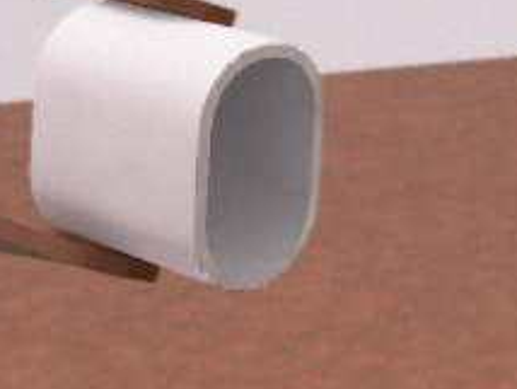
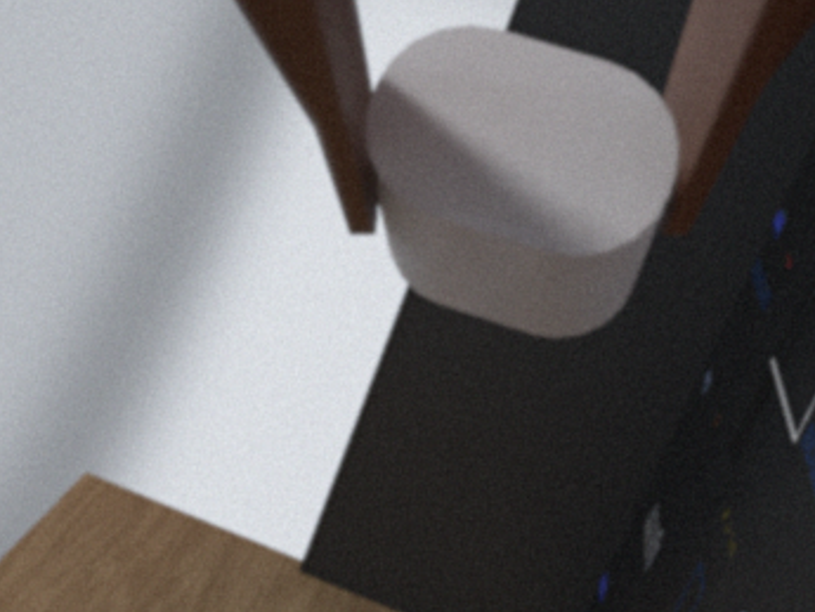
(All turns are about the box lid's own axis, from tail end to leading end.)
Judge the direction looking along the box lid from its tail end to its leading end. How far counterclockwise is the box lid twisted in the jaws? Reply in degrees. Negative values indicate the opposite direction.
-19
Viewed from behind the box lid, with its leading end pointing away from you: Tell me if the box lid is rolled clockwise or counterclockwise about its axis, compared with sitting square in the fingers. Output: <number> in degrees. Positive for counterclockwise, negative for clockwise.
-19
